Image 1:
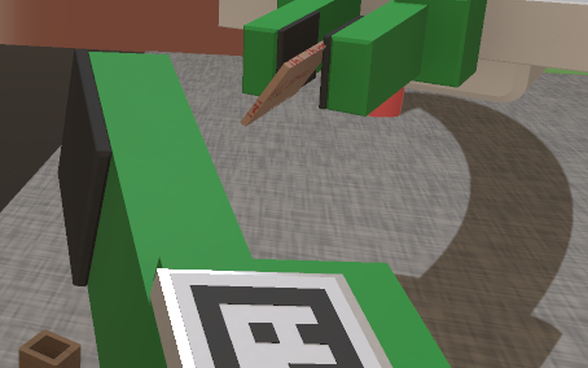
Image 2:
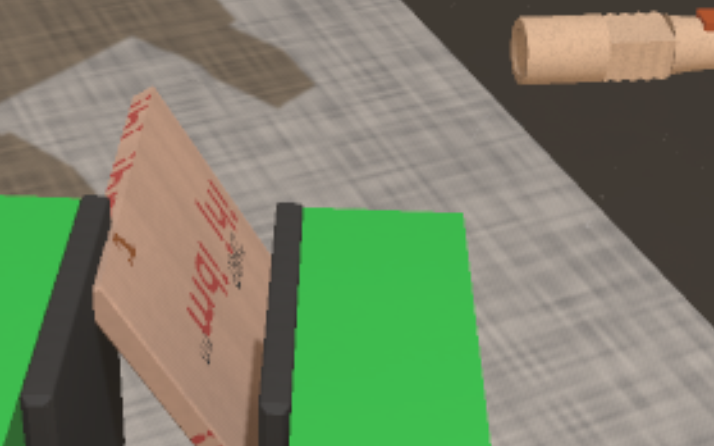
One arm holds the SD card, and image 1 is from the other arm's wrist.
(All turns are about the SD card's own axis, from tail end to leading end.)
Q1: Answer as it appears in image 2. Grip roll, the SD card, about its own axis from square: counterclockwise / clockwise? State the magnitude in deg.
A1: counterclockwise, 32 degrees

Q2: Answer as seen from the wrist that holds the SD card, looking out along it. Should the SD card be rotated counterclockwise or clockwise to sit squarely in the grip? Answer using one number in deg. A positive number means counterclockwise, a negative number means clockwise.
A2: -32
